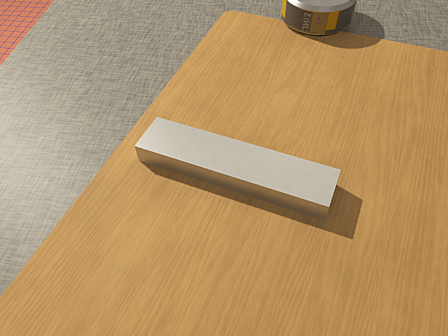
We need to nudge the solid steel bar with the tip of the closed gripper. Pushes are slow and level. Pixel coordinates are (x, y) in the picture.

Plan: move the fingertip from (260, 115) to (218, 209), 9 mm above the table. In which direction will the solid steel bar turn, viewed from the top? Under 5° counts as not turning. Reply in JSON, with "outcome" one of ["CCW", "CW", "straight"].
{"outcome": "CW"}
